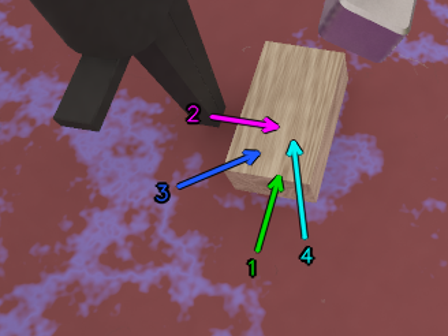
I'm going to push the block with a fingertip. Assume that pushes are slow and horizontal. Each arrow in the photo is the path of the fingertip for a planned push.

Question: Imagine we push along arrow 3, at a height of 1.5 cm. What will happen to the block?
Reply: It slides, and turns counterclockwise by about 15° (seen from above).

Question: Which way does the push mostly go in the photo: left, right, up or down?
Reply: right

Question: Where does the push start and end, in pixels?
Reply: From (179, 186) to (257, 153)
